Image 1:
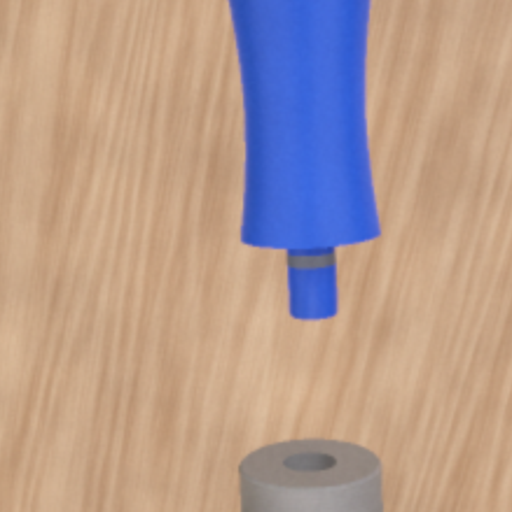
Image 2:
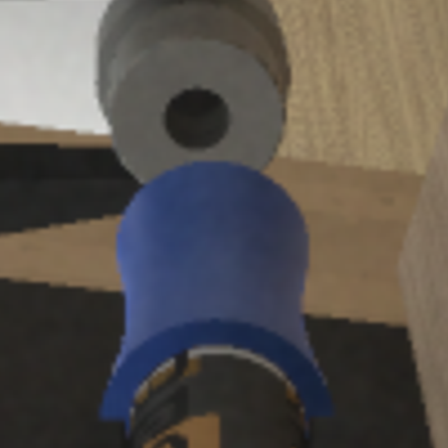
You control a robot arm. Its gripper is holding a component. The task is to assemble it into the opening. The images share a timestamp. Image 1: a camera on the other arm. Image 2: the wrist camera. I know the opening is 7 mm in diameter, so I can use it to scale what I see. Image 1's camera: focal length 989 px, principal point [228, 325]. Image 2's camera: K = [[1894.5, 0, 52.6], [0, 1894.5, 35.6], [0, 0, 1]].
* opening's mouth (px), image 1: [309, 461]
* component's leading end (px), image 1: [313, 314]
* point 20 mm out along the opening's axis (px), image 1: [304, 311]
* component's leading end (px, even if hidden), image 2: [211, 205]
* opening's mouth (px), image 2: [197, 119]
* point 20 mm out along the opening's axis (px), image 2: [204, 197]
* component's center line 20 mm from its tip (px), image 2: [213, 300]
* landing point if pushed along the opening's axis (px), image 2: [203, 129]
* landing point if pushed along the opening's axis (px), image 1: [318, 459]
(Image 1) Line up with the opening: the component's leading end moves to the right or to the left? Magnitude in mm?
1.2 mm left
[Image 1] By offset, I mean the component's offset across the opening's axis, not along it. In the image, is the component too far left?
No
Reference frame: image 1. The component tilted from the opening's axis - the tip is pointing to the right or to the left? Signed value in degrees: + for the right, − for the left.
+1
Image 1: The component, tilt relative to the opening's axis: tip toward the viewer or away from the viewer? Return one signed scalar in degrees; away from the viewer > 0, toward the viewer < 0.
+2
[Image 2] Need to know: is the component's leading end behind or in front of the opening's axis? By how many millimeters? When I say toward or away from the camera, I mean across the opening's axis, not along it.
1.2 mm behind
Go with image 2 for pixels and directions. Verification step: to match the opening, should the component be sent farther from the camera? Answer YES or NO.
NO
